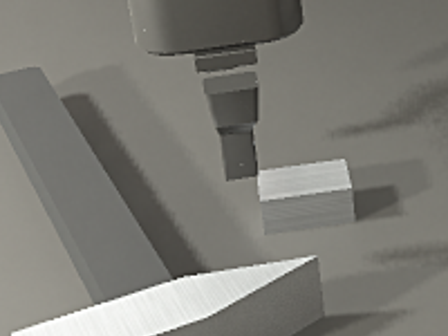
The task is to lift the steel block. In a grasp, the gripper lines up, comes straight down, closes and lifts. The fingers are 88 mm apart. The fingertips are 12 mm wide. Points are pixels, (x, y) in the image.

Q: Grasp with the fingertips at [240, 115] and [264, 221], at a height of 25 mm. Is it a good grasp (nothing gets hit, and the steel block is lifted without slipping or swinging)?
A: No.
